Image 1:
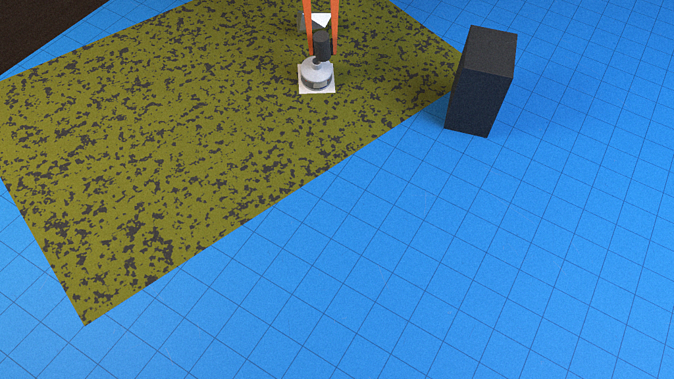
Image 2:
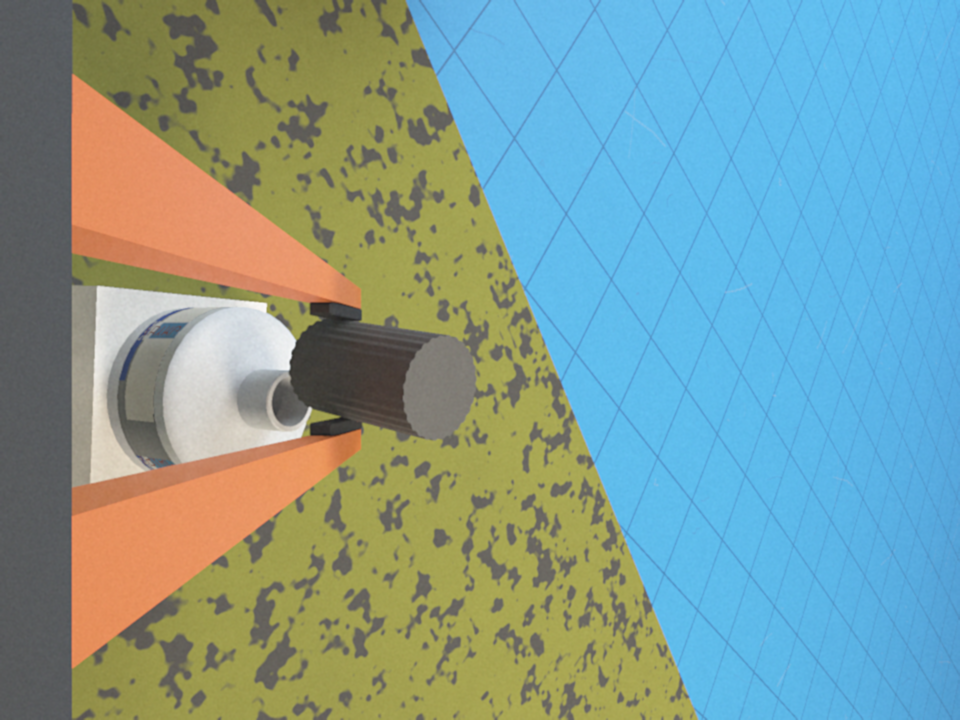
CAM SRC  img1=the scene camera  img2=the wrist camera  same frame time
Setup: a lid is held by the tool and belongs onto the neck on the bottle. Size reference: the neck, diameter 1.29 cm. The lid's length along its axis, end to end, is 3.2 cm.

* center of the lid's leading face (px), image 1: [323, 56]
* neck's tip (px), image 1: [316, 61]
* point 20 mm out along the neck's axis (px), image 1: [316, 50]
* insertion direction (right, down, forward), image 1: [-0.05, 0.40, 0.91]
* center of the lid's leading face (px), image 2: [327, 364]
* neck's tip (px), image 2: [291, 401]
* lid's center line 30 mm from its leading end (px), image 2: [434, 386]
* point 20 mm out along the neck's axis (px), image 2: [362, 406]
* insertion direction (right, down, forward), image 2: [-0.83, -0.02, 0.56]
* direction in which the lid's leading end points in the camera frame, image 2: [-0.76, -0.13, 0.64]
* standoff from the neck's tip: 10 mm
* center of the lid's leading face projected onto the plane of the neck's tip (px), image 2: [293, 363]
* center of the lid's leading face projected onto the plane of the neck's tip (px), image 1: [323, 61]
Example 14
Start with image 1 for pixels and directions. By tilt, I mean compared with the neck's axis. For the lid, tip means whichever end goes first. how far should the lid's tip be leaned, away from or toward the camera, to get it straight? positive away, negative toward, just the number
+6°
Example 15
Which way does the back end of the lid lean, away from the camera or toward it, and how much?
Away from the camera, 6 degrees.
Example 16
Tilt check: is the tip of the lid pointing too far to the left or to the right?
right
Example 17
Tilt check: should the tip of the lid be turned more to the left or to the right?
left
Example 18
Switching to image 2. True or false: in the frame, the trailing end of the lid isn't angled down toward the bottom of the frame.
False
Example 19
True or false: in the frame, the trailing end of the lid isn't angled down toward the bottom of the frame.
False
